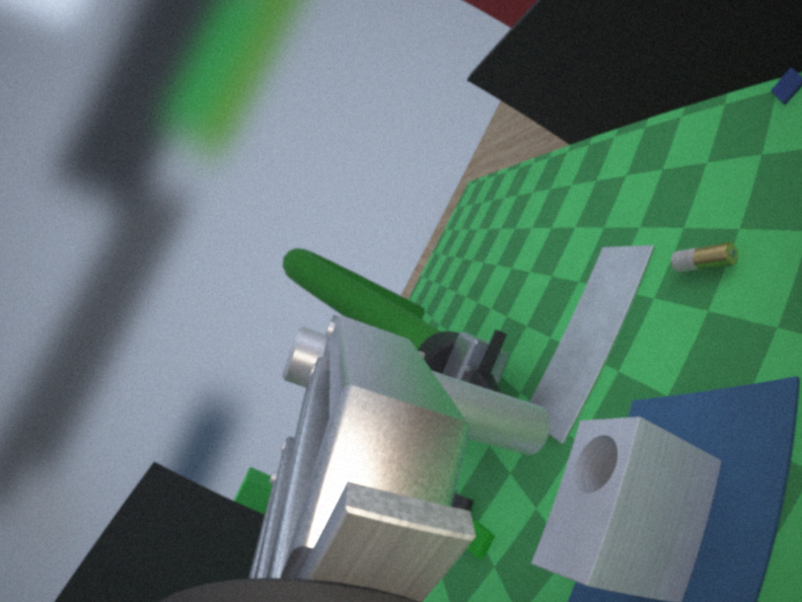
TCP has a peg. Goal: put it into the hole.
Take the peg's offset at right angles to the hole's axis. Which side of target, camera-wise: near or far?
Far.

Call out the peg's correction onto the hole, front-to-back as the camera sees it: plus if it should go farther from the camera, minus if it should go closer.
-13.0 mm

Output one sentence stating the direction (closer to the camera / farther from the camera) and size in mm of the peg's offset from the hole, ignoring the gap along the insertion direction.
The peg is 13.0 mm farther from the camera.

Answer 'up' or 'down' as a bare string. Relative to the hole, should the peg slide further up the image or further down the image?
down

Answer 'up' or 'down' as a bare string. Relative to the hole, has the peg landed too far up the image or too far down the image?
up

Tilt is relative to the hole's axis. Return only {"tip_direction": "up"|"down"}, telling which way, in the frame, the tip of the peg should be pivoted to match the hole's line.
{"tip_direction": "down"}
